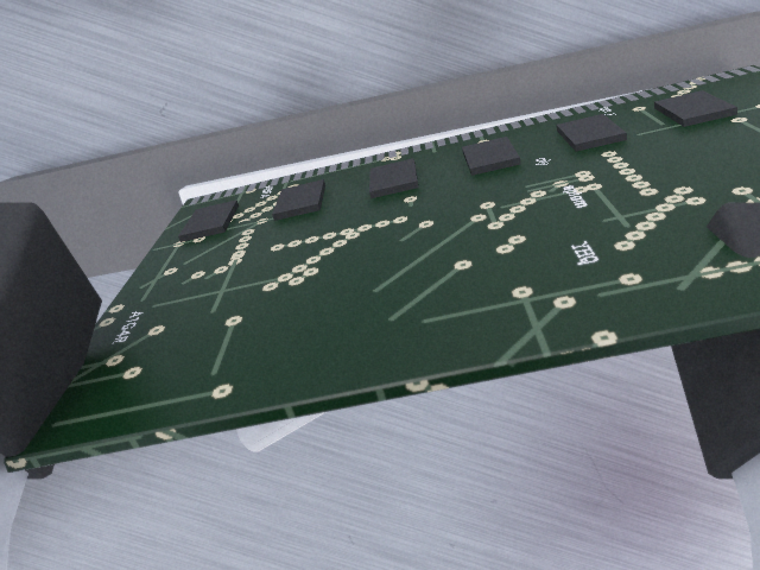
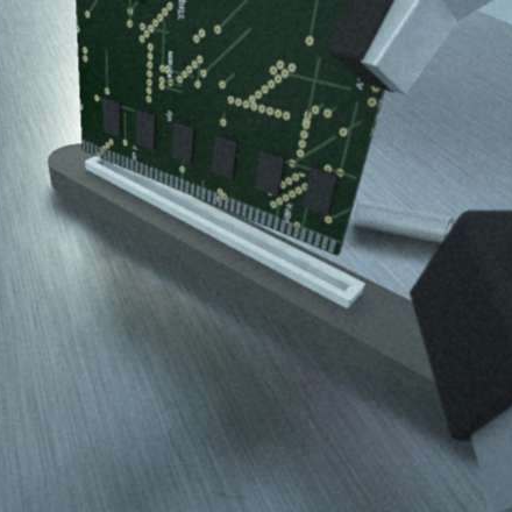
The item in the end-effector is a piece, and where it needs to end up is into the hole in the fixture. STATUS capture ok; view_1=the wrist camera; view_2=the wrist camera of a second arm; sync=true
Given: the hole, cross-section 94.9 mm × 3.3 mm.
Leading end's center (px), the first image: (456, 139)
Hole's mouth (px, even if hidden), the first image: (445, 160)
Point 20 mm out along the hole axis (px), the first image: (445, 187)
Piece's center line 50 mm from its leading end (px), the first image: (511, 287)
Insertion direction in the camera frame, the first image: [0.09, -0.38, 0.92]
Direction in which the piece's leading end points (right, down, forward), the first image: [0.00, -0.48, 0.88]
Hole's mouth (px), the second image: (207, 214)
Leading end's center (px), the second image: (192, 194)
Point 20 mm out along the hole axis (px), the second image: (212, 155)
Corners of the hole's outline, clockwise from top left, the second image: (97, 162), (104, 158), (348, 282), (342, 288)
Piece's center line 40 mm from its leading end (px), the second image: (204, 48)
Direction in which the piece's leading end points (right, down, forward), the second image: [-0.06, 0.82, 0.56]
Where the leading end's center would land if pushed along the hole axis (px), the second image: (190, 217)
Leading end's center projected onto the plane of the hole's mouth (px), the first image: (455, 131)

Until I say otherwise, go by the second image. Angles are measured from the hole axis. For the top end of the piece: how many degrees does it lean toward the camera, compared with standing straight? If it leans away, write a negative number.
-7.9°

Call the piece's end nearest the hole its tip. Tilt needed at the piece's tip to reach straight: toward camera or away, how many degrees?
Away, 7.9°

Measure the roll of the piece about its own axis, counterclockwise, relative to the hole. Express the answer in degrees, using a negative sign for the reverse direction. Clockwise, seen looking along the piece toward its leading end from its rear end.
0.8

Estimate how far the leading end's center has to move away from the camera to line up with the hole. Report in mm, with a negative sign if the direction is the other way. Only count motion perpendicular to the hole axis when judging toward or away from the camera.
2

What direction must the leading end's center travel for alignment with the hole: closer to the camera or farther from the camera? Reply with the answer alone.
Farther

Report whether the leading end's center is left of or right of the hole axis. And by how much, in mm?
Left, 5 mm

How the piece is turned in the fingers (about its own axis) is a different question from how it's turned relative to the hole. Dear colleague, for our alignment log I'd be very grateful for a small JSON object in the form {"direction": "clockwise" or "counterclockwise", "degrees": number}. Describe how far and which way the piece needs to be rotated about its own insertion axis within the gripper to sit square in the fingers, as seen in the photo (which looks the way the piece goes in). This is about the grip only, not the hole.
{"direction": "clockwise", "degrees": 13.7}

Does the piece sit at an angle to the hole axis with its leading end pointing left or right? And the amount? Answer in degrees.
Left, 1.1 degrees

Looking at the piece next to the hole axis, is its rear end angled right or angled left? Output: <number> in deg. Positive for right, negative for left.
1.1
